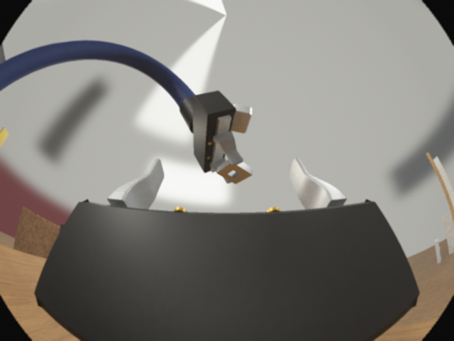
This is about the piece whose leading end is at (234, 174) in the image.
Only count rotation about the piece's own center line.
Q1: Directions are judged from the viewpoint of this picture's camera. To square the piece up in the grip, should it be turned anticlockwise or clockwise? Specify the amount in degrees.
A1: 28.4° anticlockwise
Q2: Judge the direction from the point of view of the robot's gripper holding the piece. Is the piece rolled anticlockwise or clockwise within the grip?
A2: anticlockwise
